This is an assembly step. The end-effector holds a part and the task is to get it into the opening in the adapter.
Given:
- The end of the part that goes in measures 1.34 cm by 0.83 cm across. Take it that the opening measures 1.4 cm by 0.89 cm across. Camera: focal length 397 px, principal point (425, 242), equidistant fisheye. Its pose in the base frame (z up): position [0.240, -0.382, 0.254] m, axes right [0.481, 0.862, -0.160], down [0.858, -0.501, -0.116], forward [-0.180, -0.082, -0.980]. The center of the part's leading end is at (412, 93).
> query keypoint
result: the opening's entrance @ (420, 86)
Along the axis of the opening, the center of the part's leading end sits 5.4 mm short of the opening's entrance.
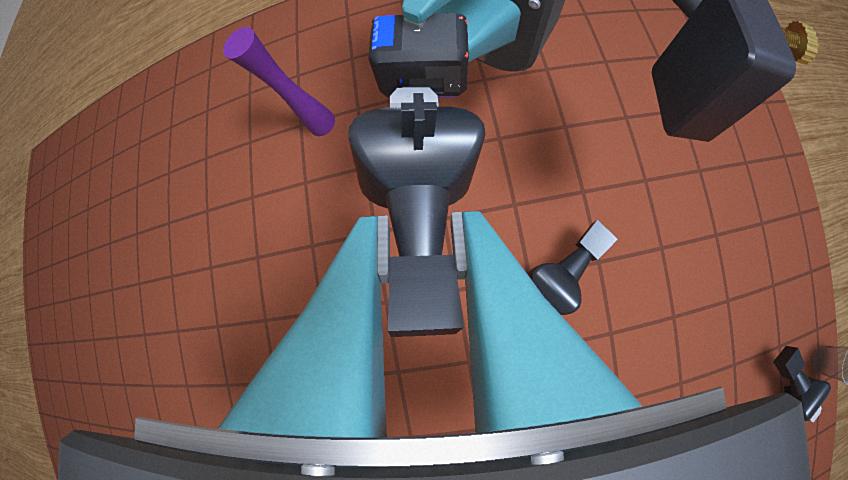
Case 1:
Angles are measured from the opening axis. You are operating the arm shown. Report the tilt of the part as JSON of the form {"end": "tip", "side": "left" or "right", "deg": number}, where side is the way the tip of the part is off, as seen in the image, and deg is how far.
{"end": "tip", "side": "left", "deg": 3}
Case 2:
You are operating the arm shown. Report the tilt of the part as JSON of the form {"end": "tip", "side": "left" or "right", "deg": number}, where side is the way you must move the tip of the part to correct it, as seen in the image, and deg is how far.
{"end": "tip", "side": "right", "deg": 3}
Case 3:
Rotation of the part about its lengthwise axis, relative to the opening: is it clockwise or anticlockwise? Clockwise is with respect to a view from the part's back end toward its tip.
clockwise
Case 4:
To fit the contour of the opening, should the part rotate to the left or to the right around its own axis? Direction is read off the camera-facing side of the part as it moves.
left
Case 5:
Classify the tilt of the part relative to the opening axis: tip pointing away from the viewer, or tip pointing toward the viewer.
away
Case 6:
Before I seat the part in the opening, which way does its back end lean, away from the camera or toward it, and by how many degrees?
Toward the camera, by 10 degrees.
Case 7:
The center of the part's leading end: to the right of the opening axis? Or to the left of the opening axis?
left
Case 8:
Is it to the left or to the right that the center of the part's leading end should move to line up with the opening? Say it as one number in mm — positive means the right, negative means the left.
2.1
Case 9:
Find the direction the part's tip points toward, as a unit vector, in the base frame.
[-0.89, 0.40, -0.19]
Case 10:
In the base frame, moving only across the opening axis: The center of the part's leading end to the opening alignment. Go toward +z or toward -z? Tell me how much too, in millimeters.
-z, 5.1 mm
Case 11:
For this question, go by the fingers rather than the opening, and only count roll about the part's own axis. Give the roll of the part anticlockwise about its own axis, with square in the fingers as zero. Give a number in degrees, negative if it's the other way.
-3
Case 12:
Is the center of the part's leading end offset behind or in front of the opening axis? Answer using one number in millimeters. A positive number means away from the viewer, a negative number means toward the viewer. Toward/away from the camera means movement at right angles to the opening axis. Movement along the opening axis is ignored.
-4.8
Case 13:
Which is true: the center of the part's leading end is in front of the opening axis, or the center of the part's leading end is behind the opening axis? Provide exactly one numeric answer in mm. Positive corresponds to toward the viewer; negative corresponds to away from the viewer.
4.8
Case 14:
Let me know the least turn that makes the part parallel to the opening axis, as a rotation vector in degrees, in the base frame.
[5, 8, -5]
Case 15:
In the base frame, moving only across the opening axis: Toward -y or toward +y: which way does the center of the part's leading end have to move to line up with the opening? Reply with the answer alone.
+y
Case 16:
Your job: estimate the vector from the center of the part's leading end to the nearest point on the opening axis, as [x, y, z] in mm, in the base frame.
[0.7, 1.0, -5.1]
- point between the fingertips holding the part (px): (419, 218)
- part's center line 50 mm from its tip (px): (420, 256)
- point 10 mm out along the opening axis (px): (419, 114)
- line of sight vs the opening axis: 59°
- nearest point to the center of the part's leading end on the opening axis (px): (419, 101)
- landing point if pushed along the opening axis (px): (413, 78)
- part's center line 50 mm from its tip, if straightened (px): (409, 263)
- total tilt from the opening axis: 11°
